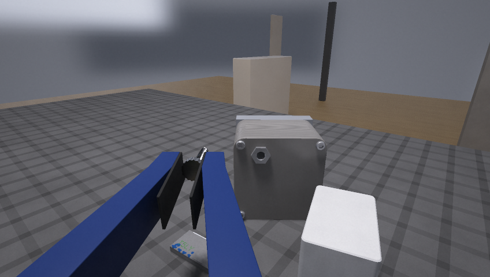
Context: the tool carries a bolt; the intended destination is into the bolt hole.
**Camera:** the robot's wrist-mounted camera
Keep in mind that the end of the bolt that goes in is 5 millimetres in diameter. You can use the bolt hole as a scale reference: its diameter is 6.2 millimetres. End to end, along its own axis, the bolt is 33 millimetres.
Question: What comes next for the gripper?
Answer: Swing the bolt's rear end 5° away from the camera, pivoting on its leading end. Move the bolt 38.6 mm right and 7.0 mm away from the camera. Then guide it straight in.
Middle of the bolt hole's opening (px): [260, 155]
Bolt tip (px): [204, 150]
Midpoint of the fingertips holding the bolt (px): [194, 165]
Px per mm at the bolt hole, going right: 1.4
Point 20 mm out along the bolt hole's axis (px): [262, 168]
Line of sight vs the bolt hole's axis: 25°
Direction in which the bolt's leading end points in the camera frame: [0.04, -0.26, 0.96]
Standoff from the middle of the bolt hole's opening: 19.2 mm
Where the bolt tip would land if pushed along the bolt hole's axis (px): [209, 140]
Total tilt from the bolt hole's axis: 6°
